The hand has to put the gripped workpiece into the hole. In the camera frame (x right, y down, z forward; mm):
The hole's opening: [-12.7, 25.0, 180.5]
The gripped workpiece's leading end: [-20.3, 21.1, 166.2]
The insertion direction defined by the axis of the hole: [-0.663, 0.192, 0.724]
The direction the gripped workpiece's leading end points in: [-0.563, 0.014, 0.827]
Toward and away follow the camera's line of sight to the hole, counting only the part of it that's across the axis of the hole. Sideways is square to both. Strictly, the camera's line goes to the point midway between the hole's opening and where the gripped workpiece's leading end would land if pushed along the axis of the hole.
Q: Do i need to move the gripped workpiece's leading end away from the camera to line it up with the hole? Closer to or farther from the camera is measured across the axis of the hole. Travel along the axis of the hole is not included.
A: Yes

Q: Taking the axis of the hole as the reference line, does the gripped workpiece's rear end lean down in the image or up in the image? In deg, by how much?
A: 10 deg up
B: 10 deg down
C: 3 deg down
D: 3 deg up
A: B

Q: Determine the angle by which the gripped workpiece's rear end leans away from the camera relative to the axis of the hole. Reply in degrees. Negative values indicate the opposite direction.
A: -9

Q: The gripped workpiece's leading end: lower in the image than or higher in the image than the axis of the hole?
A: Higher
